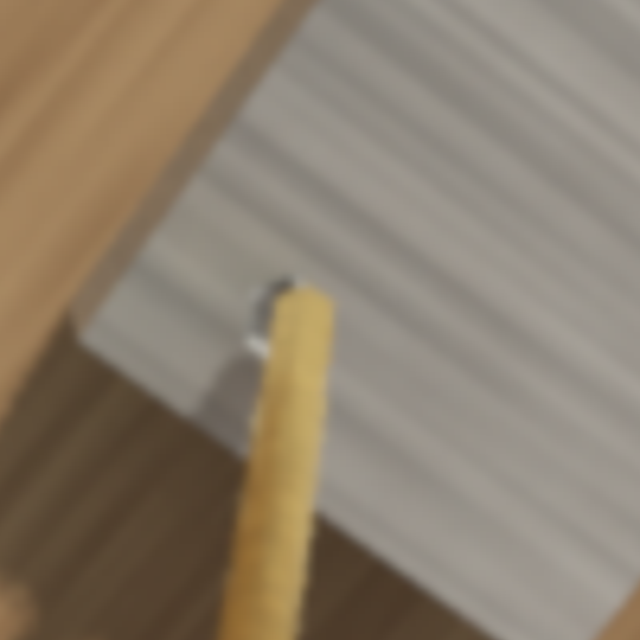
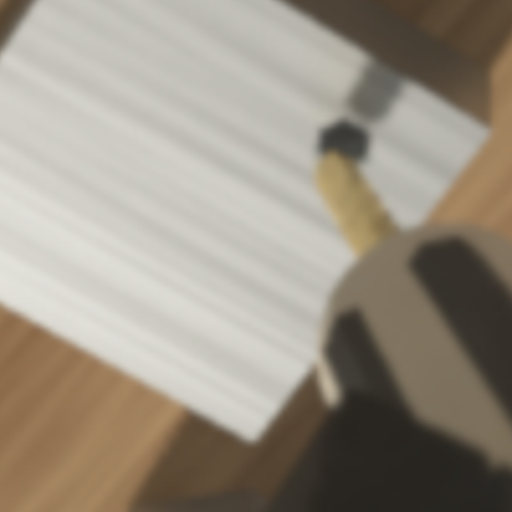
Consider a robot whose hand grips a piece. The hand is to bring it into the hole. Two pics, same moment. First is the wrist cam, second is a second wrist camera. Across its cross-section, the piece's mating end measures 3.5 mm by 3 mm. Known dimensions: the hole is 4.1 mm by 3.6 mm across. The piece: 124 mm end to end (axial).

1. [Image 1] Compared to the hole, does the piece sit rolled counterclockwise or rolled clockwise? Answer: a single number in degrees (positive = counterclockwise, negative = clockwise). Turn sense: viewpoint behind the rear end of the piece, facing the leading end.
+5
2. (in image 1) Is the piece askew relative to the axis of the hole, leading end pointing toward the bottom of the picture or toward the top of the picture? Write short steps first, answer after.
Leading end at (305, 313)
30 mm back along its center line: (259, 619)
If it were straight, that would be at (387, 441)
The difference has a component of 187.2 px toward the bottom of the picture
At about 21.88 px/mm, that's 187.2 / 21.88 = 8.6 mm
Its rear end leans asin(8.6 / 30) = 17° that way, so its leading end points toward the top of the picture
Final answer: up
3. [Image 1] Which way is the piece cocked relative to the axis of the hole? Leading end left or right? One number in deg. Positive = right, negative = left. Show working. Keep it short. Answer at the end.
Leading end at (305, 313)
30 mm back along its center line: (259, 619)
If it were straight, that would be at (387, 441)
The difference has a component of 115.2 px left
At about 22.13 px/mm, that's 115.2 / 22.13 = 5.2 mm
Its rear end leans asin(5.2 / 30) = 10° that way, so its leading end points right
Final answer: +10
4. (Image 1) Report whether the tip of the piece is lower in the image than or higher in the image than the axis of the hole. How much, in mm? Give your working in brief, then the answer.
Leading end at (305, 313), hole at (286, 320)
Gap along the axis ≈ 2.9 mm
Pushed straight in, it lands at (298, 303)
Its miss has a component of 17.4 px toward the top of the picture
Scale that way ≈ 18.8 px/mm
Offset = 17.4 / 18.8 = 0.9 mm
Final answer: higher, 0.9 mm
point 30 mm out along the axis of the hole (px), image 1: (363, 447)
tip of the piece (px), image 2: (334, 173)
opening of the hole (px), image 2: (344, 144)
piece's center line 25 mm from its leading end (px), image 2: (377, 241)
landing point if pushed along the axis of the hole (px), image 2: (336, 155)
